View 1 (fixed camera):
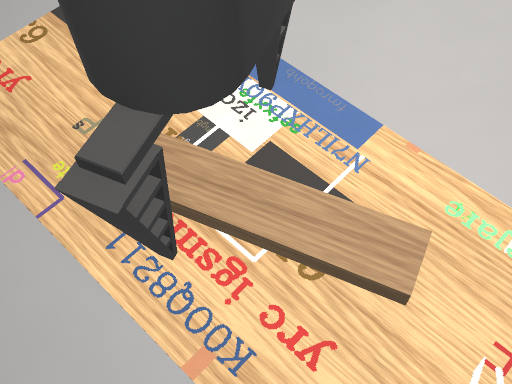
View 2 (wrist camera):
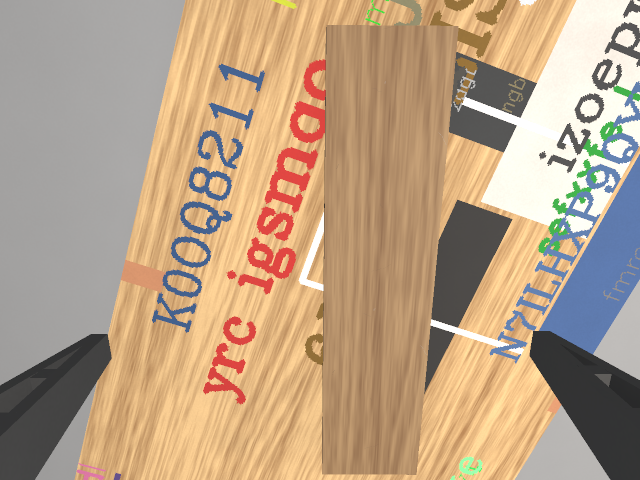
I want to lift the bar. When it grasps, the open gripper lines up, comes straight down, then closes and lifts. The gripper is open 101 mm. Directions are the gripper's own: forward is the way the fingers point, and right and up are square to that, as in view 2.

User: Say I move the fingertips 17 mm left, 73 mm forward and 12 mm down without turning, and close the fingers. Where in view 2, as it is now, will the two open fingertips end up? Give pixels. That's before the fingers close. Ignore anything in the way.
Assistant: (150, 273) and (403, 272)

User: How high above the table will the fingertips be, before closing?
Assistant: 5 mm

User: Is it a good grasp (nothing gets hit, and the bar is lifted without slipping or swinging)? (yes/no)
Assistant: no

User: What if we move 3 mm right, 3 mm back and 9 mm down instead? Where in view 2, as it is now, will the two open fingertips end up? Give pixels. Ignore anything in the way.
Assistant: (124, 386) and (545, 384)

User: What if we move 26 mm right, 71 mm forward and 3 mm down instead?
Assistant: (257, 253) and (517, 251)
